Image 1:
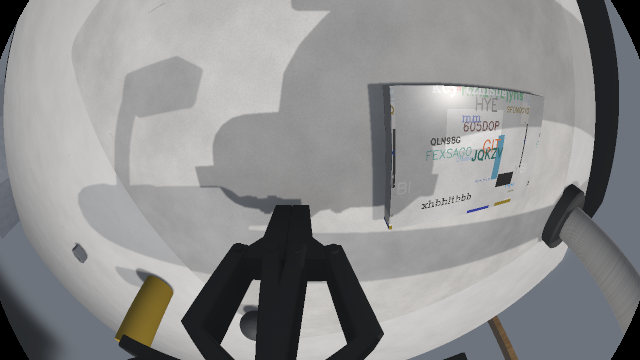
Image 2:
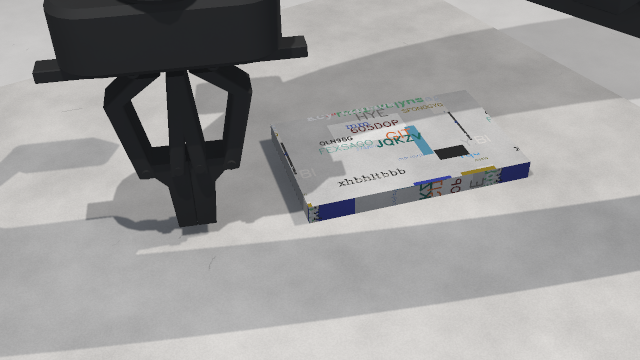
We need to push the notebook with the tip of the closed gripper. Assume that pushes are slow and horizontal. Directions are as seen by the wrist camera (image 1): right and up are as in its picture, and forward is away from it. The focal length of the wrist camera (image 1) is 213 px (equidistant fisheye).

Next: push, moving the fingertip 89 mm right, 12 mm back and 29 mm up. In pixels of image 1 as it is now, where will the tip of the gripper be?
(446, 166)

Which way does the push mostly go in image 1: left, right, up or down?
right

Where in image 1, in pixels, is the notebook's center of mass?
(479, 153)

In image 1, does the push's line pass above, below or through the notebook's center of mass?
Through it

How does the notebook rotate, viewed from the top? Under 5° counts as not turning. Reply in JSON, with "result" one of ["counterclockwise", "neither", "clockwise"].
{"result": "neither"}
